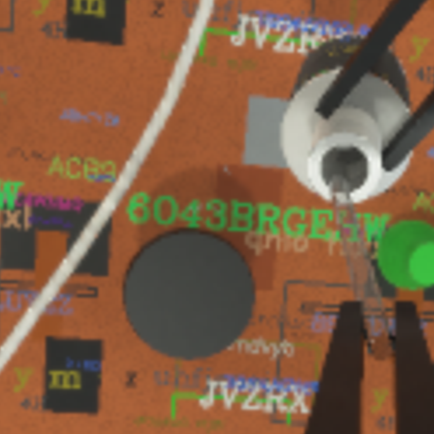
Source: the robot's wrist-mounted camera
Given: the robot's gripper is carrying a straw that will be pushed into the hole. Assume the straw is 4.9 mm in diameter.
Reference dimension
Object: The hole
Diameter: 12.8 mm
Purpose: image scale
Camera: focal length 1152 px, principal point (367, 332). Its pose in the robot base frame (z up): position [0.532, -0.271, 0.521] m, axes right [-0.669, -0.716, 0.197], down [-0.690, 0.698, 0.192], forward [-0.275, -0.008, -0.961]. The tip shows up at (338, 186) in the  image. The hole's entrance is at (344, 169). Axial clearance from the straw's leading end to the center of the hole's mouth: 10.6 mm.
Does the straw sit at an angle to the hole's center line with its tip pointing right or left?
left
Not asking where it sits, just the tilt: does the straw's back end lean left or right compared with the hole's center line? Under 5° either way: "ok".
right
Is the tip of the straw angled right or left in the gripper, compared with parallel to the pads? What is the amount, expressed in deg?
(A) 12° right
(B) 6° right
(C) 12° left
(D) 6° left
D
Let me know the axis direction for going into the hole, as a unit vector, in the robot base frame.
[0.01, -0.28, -0.96]
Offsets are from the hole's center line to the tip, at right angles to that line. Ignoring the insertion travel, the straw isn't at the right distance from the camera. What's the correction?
Bring it closer to the camera.
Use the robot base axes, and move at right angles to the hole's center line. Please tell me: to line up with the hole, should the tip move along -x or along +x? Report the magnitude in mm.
0 mm
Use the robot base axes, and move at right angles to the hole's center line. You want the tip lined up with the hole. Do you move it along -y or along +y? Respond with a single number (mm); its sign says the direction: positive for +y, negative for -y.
-2
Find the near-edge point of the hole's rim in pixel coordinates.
(347, 144)
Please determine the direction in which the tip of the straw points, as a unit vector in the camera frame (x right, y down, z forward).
[-0.10, -0.40, 0.91]
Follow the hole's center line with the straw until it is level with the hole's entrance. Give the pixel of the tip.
(339, 175)
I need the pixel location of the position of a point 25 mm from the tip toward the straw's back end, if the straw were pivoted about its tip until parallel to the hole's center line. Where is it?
(334, 216)
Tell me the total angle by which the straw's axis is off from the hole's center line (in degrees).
6
